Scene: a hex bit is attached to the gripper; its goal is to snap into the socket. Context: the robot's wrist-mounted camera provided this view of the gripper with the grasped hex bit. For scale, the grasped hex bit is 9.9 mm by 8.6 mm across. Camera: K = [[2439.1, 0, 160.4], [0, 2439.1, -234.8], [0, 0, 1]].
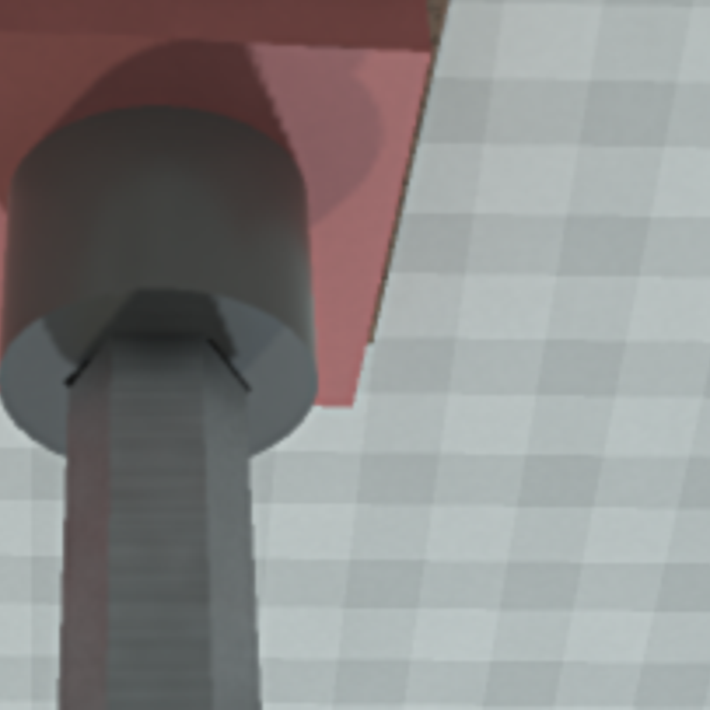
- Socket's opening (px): [157, 385]
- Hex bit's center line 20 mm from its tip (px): [159, 685]
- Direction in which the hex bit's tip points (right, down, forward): [-0.01, -0.53, 0.85]
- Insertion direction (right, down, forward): [0.00, -0.66, 0.75]
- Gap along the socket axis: 0.8 mm
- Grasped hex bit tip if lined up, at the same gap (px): [157, 397]
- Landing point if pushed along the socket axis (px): [157, 369]

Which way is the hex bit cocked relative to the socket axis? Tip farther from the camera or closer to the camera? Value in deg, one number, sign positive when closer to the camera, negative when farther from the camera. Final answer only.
-10

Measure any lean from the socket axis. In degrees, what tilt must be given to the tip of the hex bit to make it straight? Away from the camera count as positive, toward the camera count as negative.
-10°

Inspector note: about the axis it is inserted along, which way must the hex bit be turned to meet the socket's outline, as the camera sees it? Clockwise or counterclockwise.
clockwise

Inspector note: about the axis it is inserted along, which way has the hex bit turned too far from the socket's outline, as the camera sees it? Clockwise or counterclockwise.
counterclockwise

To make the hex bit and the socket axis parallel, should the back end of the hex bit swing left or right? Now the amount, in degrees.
0 degrees

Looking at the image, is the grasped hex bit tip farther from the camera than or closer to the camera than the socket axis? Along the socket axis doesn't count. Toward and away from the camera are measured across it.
Closer

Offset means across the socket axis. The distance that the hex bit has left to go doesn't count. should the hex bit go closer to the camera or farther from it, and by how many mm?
farther from the camera, 1.5 mm
